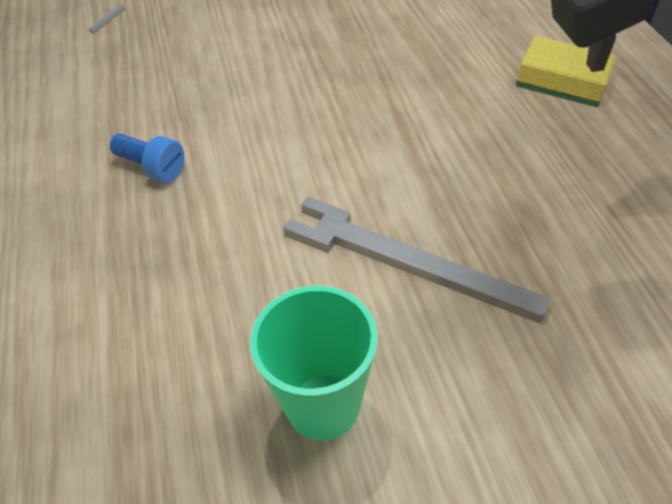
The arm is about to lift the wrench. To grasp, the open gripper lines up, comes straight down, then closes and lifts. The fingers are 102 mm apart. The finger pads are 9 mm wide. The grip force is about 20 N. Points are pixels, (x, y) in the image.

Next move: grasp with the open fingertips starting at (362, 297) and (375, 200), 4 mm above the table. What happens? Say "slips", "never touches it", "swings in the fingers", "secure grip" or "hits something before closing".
swings in the fingers
